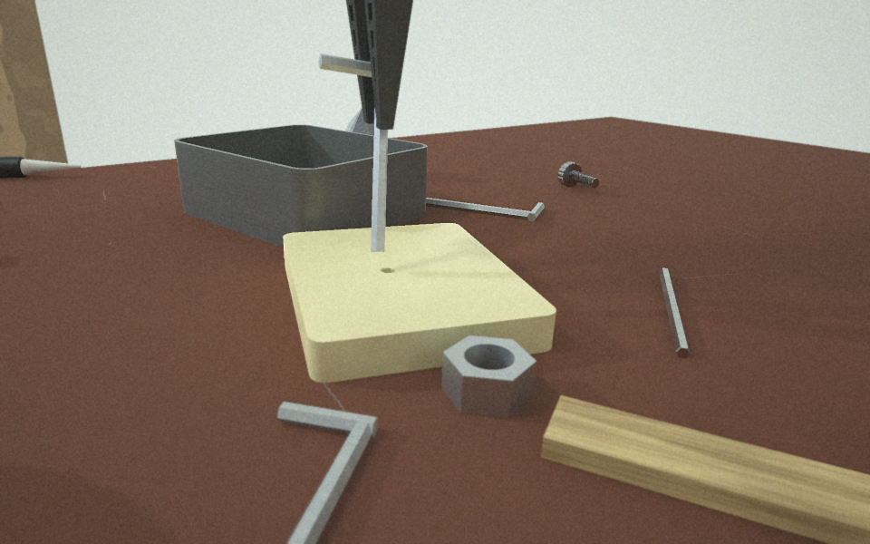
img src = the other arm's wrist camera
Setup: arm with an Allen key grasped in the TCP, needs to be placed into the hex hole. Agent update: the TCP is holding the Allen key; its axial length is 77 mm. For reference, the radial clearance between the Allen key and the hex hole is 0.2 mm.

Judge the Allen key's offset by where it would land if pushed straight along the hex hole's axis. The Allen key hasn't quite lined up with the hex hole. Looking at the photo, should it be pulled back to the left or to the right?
It should be pulled back to the right.
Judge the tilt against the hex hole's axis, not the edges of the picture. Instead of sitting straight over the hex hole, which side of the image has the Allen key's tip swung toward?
Left
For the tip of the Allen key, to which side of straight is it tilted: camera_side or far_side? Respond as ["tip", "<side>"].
["tip", "camera_side"]
